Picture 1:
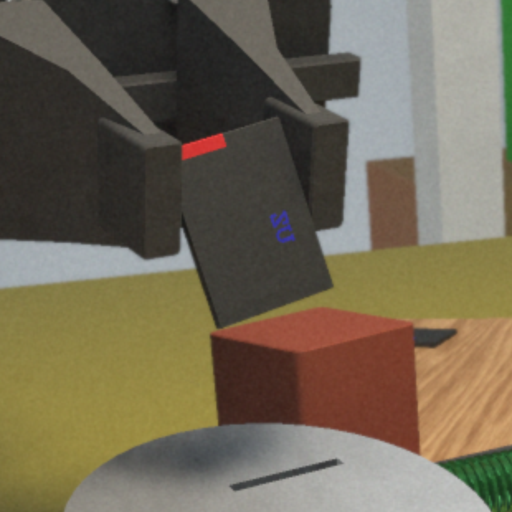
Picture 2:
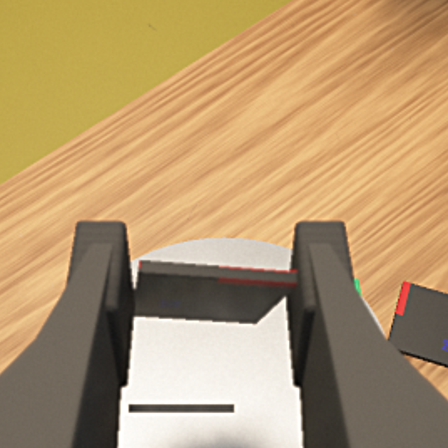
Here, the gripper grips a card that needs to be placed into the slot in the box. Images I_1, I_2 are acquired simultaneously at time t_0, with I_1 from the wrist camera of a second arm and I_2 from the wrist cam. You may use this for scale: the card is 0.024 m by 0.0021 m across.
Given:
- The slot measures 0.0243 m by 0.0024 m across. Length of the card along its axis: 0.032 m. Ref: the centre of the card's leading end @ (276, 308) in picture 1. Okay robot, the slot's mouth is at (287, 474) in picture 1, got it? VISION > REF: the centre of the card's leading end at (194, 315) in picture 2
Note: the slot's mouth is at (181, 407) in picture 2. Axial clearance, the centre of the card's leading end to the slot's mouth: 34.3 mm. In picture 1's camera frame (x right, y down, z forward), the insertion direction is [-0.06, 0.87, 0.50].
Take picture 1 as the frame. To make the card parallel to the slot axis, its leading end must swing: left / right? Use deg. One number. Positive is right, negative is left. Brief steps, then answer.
Leading end at (276, 308)
30 mm back along its center line: (222, 145)
If it were straight, that would be at (285, 145)
The difference has a component of 65.0 px left
At about 5.79 px/mm, that's 65.0 / 5.79 = 11.2 mm
Its rear end leans asin(11.2 / 30) = 22° that way, so its leading end points right
Final answer: -22
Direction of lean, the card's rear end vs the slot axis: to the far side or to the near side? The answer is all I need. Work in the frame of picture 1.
Far side
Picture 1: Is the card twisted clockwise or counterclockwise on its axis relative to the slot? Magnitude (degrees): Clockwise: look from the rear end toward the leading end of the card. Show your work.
Across its leading end, its midline runs from (219, 329) to (331, 288)
Matched to the slot, that would run from (219, 329) to (331, 288)
So it's rolled about 0°
Final answer: 0°
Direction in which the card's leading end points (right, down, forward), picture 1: [0.31, 0.94, 0.16]
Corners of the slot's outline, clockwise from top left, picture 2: (128, 403), (234, 403), (234, 412), (127, 412)
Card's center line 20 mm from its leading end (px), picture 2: (208, 290)
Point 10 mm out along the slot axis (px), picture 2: (179, 382)
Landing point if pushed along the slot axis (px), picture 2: (197, 413)
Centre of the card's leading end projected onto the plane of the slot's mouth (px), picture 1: (266, 474)
